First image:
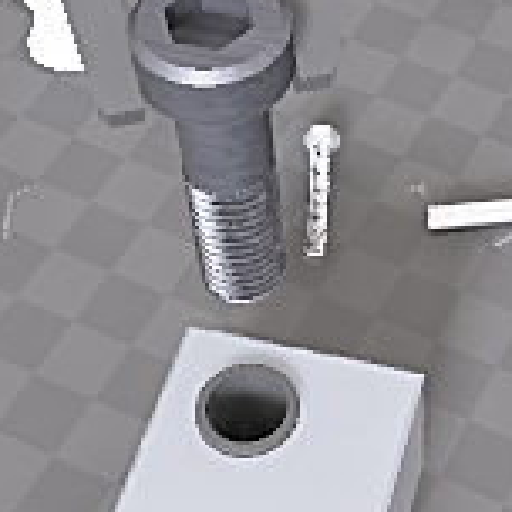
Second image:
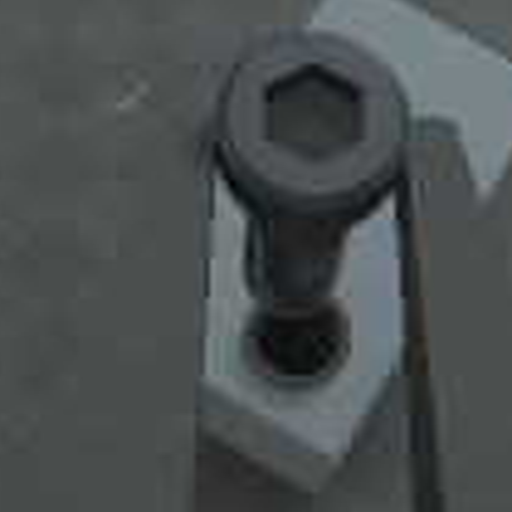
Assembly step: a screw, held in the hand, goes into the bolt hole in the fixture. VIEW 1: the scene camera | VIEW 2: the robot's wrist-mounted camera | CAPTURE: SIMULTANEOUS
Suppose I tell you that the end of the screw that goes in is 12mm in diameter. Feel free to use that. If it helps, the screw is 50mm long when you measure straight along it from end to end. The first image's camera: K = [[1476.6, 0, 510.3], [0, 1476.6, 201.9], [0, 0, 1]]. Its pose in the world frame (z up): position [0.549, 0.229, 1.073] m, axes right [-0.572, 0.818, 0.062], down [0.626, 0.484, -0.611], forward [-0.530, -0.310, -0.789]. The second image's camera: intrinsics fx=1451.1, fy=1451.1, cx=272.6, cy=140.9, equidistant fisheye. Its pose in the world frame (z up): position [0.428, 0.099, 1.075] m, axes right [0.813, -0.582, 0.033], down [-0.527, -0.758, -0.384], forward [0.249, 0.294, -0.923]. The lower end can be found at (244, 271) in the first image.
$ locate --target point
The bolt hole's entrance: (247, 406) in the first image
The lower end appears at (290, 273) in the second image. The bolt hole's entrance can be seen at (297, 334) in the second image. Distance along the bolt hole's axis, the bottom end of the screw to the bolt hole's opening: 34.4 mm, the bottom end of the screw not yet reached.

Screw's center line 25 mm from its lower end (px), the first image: (228, 158)
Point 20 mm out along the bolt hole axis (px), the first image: (236, 338)
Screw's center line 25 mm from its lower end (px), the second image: (300, 205)
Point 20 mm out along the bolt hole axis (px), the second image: (304, 296)
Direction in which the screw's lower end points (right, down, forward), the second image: [-0.03, 0.38, 0.92]
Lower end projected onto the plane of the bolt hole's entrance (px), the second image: (279, 342)
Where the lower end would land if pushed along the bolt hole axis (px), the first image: (261, 395)

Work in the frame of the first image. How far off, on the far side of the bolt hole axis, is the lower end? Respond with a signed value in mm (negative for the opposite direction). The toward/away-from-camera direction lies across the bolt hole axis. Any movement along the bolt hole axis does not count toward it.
1.5

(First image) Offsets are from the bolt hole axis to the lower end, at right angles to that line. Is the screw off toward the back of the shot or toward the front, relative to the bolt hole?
Toward the back

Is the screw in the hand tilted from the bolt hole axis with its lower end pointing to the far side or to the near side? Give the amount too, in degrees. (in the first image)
0°
